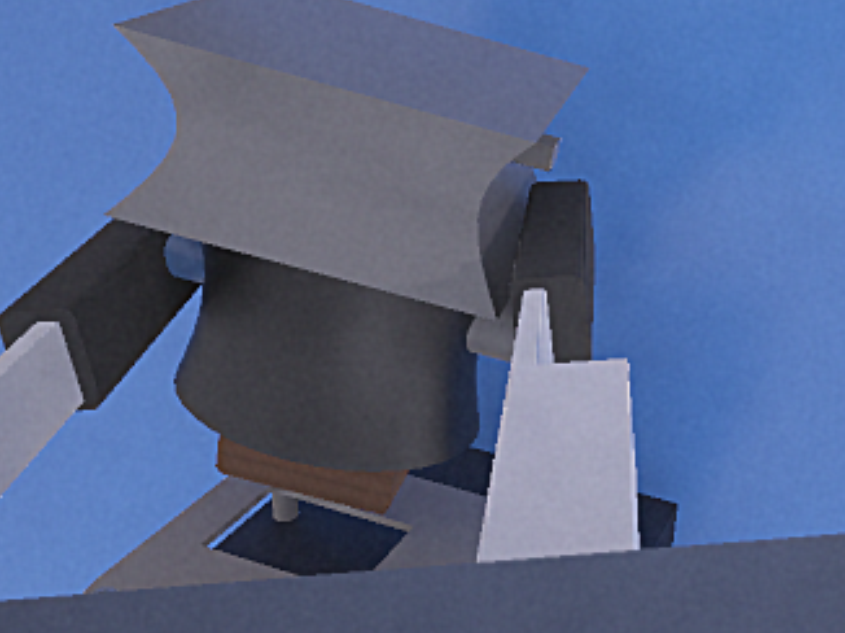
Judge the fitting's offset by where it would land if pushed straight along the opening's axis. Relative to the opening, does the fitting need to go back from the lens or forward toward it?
Forward toward the lens, 3 mm.
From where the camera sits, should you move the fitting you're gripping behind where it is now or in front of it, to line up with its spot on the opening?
In front
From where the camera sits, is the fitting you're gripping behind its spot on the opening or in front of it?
Behind
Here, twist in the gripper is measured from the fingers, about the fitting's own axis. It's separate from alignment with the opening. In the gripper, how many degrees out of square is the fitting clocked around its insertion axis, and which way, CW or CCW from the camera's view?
8° CW
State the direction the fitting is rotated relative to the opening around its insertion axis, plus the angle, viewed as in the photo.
counterclockwise, 13°
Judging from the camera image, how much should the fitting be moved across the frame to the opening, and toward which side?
3 mm toward the left
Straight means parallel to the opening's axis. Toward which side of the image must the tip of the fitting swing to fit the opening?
Right
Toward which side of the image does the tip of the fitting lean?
Left
